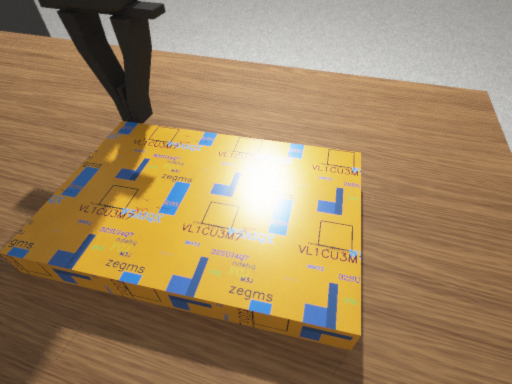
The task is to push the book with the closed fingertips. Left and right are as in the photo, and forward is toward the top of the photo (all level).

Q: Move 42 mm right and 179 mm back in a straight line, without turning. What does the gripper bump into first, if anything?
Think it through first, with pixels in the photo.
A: Path of the gripper's tip: (138, 117) to (128, 297)
Height above the table: 16 mm to 16 mm
After 7 mm, a finger hits the book at (138, 123).
Answer: The book
